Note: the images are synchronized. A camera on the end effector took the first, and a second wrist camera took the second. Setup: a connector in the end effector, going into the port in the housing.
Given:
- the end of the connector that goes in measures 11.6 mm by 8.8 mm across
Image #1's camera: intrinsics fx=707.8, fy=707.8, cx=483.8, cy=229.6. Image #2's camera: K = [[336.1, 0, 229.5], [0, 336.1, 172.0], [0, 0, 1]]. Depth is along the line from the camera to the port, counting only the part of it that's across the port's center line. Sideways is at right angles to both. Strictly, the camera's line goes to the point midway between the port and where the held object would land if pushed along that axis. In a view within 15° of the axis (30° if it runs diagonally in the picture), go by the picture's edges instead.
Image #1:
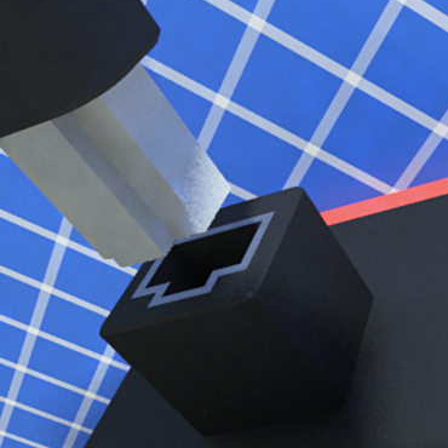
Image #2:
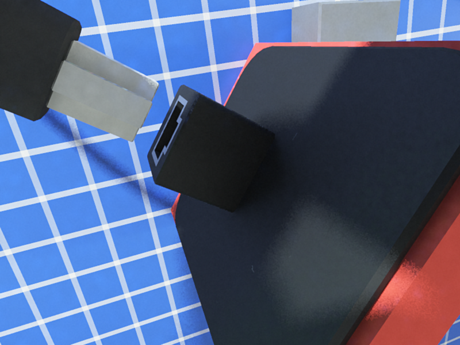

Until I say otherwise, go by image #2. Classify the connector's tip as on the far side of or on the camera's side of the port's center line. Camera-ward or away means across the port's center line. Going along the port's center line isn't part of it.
Camera's side

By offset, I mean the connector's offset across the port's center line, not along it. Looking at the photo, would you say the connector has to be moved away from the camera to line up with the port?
Yes
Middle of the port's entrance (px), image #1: (204, 254)
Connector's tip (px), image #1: (170, 225)
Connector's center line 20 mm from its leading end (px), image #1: (16, 38)
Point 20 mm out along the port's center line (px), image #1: (73, 92)
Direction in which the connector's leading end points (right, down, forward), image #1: [0.36, 0.74, 0.57]
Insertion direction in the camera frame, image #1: [0.36, 0.74, 0.57]
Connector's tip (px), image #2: (144, 110)
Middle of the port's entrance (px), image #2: (168, 129)
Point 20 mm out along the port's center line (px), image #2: (67, 83)
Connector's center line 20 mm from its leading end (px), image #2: (29, 57)
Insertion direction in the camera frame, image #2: [0.83, 0.36, 0.42]
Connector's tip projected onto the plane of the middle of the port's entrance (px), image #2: (174, 124)
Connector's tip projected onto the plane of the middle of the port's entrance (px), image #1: (207, 270)
